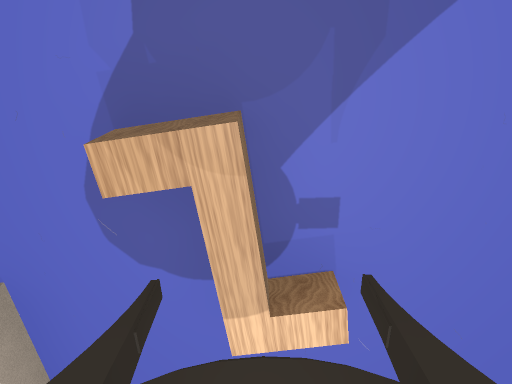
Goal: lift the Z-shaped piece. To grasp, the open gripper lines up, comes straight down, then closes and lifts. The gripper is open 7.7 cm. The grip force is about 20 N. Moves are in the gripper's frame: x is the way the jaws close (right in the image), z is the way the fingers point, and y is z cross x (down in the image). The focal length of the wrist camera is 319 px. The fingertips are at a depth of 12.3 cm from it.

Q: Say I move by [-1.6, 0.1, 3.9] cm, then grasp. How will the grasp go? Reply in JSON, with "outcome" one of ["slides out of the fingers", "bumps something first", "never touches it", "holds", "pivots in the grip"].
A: {"outcome": "holds"}

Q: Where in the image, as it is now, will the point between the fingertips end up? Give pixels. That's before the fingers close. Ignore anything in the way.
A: [227, 238]

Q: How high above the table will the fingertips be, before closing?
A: 1.7 cm
